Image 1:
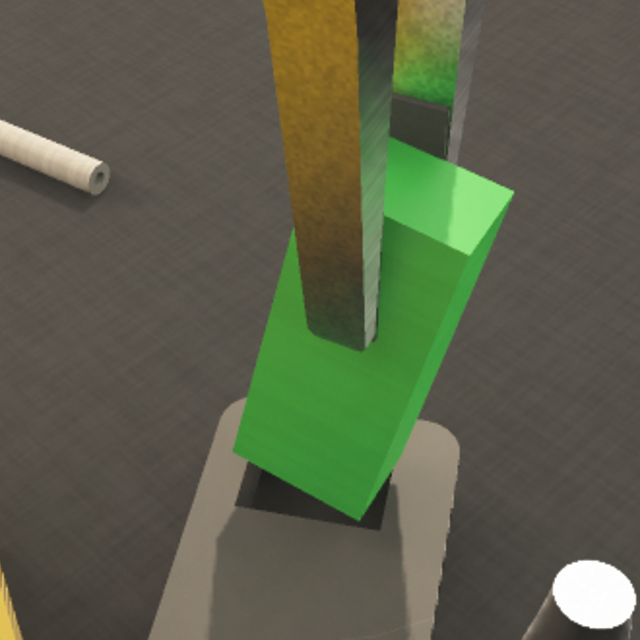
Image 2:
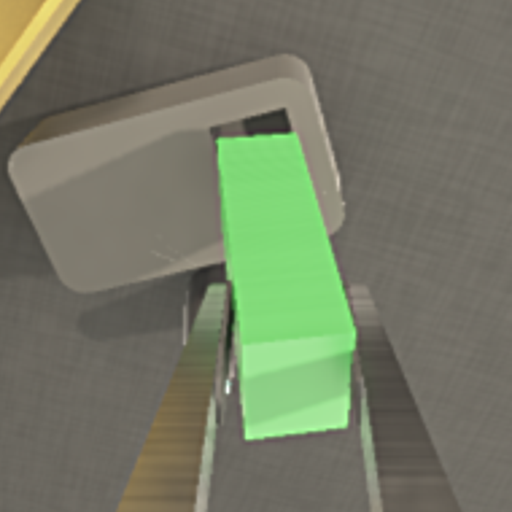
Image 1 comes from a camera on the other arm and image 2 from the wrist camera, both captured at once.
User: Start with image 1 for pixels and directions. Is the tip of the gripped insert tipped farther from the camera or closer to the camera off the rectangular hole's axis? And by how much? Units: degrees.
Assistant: Closer, 3°

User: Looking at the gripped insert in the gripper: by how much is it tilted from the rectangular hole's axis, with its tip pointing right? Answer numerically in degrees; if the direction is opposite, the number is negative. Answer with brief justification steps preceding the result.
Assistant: Tip at (317,453)
50 mm back along its center line: (390,246)
If it were straight, that would be at (317,252)
The difference has a component of 73.4 px right
At about 6.52 px/mm, that's 73.4 / 6.52 = 11.3 mm
Its rear end leans asin(11.3 / 50) = 13° that way, so its tip points left
=> -13

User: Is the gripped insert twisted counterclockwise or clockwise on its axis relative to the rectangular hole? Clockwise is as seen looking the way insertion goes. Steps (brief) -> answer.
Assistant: Across its tip, its midline runs from (256,421) to (380,487)
Matched to the rectangular hole, that would run from (250,433) to (386,474)
So it's rolled about 15° clockwise
=> Clockwise

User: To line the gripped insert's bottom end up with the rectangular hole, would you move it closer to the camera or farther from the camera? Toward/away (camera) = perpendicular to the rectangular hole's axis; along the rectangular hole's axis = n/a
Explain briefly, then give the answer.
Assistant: Image 1: tip at (317,453), rectangular hole at (317,475)
Image 2: tip at (257,180), rectangular hole at (262,164)
Let g be the gap along the axis, d the offset away from image 1's camera, and s the offset to the right in image 1
s ≈ 0.1 mm
In image 1 it looks 4.0 mm out along the axis: 0.61 g + 0.8 d = 4.0
In image 2 it looks 3.9 mm out along the axis: 0.43 g - 0.47 d + 0.77 s = 3.9
Solving: g = 7.8 mm, d = -1.0 mm
=> Farther

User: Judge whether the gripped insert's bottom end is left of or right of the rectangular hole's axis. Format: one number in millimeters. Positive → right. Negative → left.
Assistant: 0.1
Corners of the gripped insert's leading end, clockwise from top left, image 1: (279,392), (401,455), (359,521), (232,452)
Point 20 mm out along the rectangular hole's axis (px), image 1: (317,407)
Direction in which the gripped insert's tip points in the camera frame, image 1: [-0.15, 0.67, 0.72]
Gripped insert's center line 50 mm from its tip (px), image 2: (287,336)
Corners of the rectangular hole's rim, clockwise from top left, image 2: (208,127), (285,107), (313,200), (240,218)
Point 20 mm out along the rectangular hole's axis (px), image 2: (259,201)
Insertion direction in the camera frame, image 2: [0.01, -0.39, 0.92]
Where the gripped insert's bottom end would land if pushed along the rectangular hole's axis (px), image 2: (259,166)
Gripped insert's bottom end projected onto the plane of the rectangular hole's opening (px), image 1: (317,479)

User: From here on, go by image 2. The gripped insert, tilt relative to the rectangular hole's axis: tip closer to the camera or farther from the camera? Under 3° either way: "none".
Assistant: Closer

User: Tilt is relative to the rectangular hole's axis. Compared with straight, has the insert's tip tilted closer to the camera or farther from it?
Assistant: Closer to the camera.
